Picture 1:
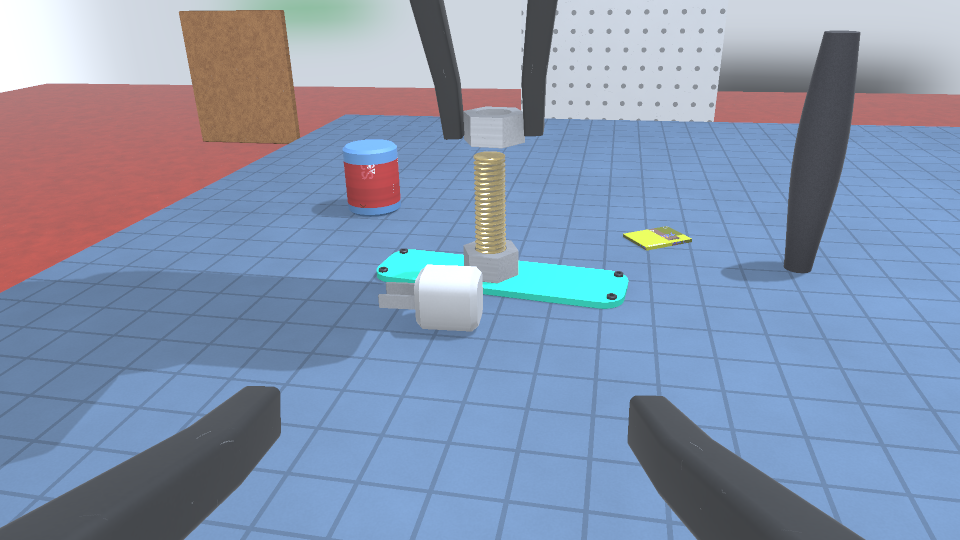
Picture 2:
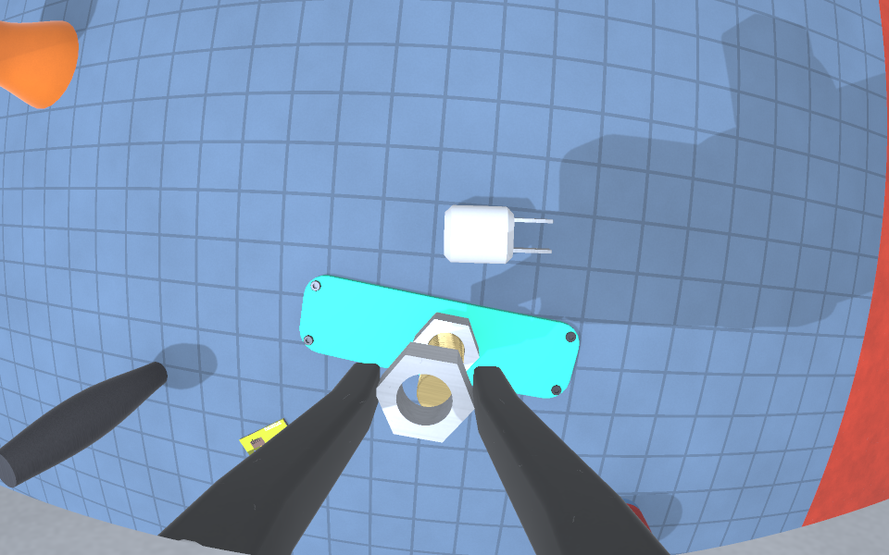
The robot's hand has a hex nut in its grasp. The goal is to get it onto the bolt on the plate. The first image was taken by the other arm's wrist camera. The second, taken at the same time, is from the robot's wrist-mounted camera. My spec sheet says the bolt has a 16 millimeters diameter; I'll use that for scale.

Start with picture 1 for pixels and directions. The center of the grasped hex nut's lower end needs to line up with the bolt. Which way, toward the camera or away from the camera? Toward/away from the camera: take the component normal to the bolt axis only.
Away
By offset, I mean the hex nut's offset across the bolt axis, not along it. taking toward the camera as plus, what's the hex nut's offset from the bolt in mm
+7.5 mm
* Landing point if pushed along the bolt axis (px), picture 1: (494, 158)
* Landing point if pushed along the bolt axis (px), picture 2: (429, 374)
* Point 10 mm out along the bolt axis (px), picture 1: (489, 134)
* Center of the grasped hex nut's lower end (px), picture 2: (427, 383)
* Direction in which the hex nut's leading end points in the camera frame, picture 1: [0.02, 0.91, 0.41]
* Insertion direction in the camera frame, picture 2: [0.05, -0.16, 0.99]
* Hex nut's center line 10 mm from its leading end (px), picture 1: (493, 119)
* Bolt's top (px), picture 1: (489, 155)
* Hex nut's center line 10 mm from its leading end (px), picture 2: (425, 395)
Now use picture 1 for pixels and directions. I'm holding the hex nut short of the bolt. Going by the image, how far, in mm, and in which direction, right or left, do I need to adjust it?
2.3 mm, left
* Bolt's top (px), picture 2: (439, 394)
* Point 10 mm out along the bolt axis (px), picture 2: (437, 406)
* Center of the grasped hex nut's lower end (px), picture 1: (494, 141)
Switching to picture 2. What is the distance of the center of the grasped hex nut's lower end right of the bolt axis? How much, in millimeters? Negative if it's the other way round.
-4.2
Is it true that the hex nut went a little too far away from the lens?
No
